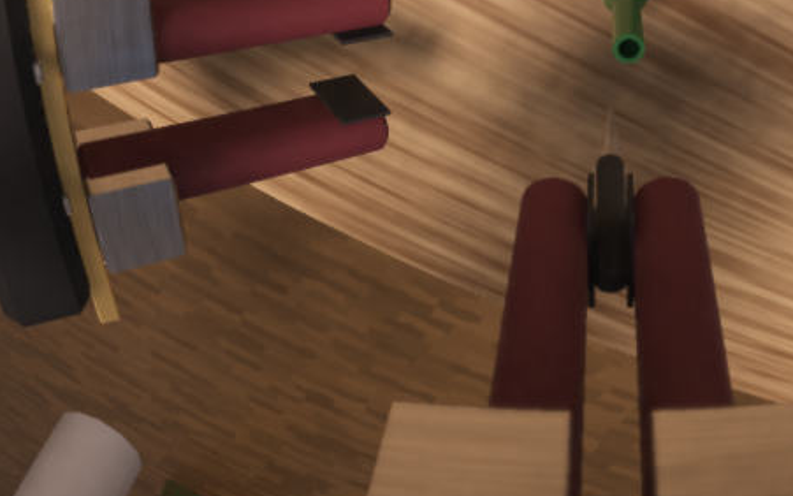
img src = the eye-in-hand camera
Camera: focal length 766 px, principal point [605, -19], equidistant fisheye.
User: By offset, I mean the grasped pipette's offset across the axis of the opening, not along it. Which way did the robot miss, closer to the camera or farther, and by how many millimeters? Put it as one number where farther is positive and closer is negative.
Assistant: +14 mm
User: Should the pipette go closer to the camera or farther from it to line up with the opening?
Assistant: Closer
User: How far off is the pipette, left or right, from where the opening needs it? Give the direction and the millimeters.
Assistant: 5 mm left
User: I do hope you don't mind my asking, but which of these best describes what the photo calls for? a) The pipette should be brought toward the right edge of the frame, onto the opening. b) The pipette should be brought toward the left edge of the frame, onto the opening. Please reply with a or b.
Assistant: a
